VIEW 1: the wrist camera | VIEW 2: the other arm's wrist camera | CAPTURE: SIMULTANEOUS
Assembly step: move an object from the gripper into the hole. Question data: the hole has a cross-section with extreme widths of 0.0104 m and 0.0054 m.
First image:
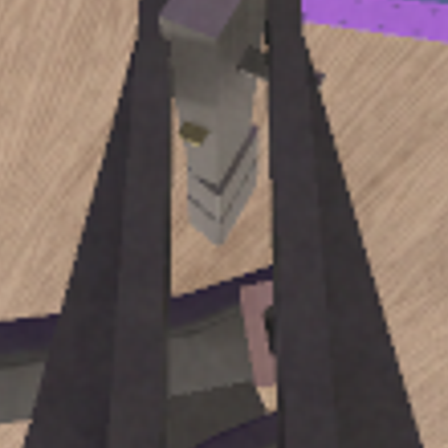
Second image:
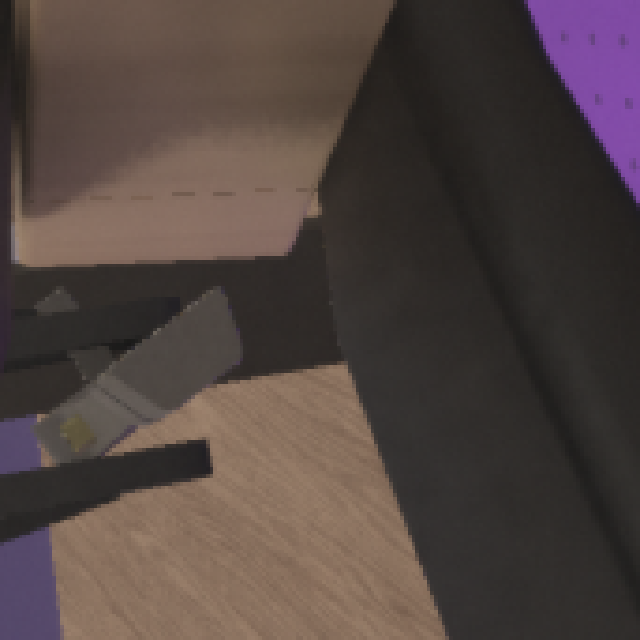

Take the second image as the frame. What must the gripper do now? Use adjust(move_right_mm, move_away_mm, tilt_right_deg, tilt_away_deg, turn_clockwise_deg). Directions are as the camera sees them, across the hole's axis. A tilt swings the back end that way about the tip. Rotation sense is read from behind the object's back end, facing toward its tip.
adjust(-4.9, 1.7, 6, -8, -34)
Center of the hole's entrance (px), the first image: (287, 329)
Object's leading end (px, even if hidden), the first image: (220, 207)
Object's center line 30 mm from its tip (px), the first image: (219, 56)
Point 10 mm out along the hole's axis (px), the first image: (275, 294)
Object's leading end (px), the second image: (185, 356)
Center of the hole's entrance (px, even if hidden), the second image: (149, 174)
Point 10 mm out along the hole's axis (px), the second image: (137, 234)
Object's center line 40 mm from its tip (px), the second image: (109, 409)
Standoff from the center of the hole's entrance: 25.8 mm
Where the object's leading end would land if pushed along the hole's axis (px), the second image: (227, 224)
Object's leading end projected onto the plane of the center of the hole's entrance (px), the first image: (257, 307)

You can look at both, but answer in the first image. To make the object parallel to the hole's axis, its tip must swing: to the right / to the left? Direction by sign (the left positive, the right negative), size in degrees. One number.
-9

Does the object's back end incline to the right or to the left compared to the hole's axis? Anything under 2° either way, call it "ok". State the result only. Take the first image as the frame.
Right

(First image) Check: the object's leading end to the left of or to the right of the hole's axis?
Left

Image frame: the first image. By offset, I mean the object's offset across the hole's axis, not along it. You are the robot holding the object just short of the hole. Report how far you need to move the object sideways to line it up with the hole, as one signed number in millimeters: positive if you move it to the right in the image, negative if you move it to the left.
+2.6 mm
